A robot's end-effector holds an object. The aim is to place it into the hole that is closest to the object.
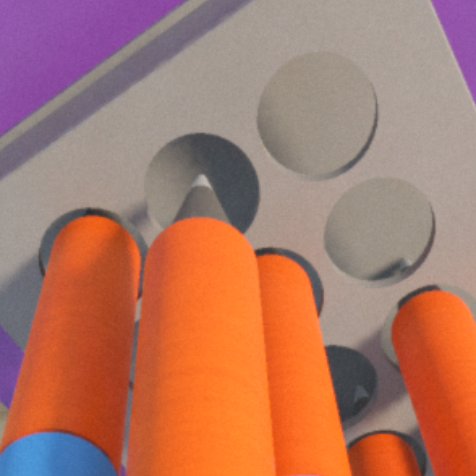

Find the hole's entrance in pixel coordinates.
[201, 194]
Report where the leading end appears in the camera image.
[201, 179]
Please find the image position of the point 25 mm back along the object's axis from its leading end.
[201, 238]
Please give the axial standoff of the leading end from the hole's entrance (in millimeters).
8
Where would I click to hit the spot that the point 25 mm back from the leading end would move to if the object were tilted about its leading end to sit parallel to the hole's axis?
[202, 231]
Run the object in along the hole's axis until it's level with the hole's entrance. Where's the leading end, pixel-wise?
[201, 164]
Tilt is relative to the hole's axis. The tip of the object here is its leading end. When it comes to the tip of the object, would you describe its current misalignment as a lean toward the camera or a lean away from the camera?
Toward
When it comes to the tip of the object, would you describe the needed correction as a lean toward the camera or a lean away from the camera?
Away
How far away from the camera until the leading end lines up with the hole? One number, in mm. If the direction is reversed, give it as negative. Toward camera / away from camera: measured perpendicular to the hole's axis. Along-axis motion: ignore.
6
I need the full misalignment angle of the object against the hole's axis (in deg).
3
